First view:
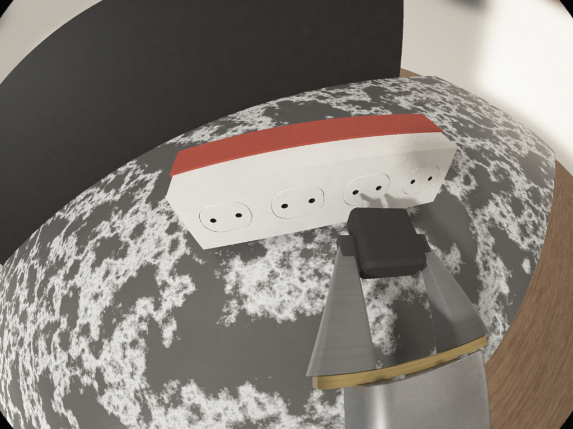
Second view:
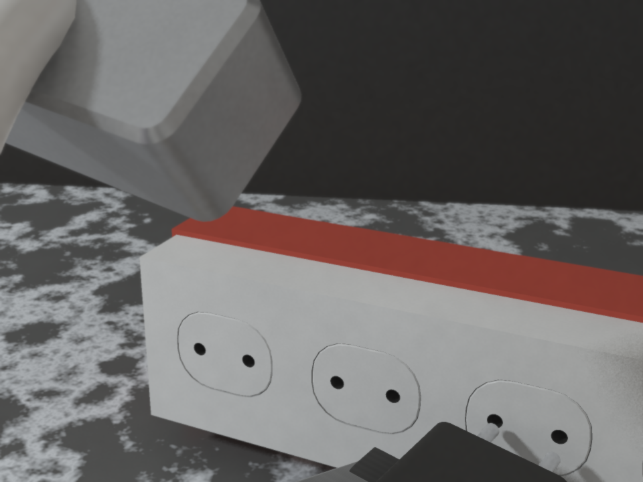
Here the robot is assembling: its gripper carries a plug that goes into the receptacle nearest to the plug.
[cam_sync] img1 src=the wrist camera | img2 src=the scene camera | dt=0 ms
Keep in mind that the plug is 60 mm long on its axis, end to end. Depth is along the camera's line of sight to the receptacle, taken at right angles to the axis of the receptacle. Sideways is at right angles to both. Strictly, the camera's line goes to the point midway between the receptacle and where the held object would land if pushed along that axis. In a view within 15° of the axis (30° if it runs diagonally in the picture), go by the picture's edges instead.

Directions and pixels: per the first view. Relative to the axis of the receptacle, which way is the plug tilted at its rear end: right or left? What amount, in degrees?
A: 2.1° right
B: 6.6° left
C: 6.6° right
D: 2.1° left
B
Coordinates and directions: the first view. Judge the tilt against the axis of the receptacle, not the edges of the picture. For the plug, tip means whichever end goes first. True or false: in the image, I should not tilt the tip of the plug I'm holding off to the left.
False
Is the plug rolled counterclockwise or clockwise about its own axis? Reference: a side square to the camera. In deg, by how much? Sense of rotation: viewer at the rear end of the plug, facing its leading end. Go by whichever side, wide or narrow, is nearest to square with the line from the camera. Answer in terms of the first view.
Clockwise, 31.0°
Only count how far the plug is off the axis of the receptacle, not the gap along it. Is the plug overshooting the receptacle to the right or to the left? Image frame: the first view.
left
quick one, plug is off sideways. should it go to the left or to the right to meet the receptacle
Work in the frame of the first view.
to the right
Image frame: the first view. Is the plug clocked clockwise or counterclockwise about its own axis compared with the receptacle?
Clockwise
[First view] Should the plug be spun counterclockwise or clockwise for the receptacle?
Counterclockwise
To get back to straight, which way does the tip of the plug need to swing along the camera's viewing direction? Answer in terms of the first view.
Toward the camera
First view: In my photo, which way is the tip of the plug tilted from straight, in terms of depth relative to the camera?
Away from the camera
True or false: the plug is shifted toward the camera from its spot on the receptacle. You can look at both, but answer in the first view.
False
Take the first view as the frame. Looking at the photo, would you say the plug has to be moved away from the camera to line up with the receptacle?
No
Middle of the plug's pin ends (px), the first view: (370, 196)
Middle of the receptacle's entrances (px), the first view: (367, 190)
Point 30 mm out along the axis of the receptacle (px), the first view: (385, 222)
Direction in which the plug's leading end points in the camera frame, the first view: [0.01, -0.73, 0.68]
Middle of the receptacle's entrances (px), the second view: (526, 428)
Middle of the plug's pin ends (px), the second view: (522, 443)
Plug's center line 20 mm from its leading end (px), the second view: (495, 475)
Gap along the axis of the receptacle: 5 mm
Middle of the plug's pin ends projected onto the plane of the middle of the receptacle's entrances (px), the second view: (526, 433)
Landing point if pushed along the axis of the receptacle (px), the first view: (367, 191)
